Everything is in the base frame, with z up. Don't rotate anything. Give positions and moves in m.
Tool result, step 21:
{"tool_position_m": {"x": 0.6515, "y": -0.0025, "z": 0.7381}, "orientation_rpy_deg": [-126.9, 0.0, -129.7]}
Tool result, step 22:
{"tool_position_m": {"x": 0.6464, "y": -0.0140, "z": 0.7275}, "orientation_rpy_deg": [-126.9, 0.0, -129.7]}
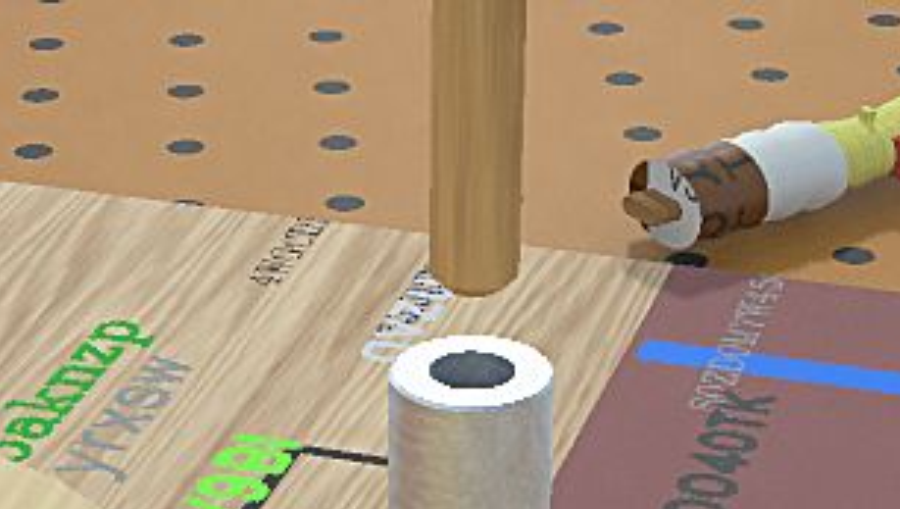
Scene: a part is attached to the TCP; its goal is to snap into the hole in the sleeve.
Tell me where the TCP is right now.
{"x": 0.6464, "y": -0.0140, "z": 0.7275}
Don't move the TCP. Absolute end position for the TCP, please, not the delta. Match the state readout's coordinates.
{"x": 0.6464, "y": -0.0140, "z": 0.7275}
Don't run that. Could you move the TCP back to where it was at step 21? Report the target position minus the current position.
{"x": 0.0051, "y": 0.0115, "z": 0.0106}
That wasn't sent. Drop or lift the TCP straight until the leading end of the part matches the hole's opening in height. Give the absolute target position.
{"x": 0.6464, "y": -0.0140, "z": 0.7162}
